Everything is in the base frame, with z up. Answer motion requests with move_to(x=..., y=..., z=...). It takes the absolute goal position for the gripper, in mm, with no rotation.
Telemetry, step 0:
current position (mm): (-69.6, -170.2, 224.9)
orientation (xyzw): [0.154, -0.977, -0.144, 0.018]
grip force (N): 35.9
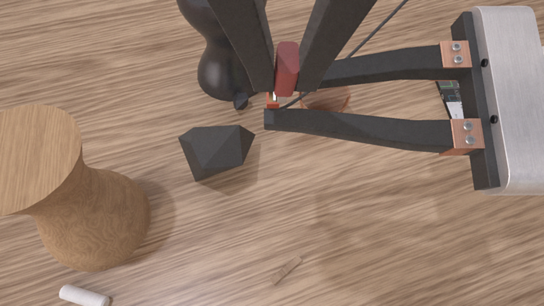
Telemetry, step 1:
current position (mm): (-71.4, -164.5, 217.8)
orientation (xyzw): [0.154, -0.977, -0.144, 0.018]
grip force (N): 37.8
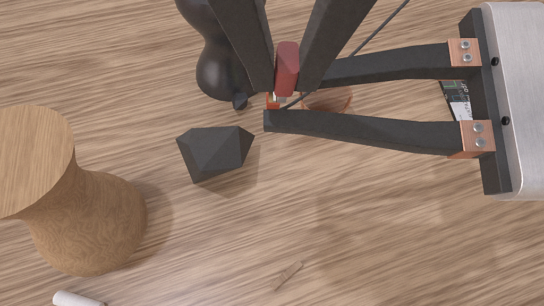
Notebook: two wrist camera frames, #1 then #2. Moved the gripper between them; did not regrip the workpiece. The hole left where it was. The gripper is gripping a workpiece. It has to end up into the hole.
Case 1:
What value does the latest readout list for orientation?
[0.154, -0.977, -0.144, 0.018]
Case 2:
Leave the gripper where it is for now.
move_to(x=-71.4, y=-164.5, z=217.8)
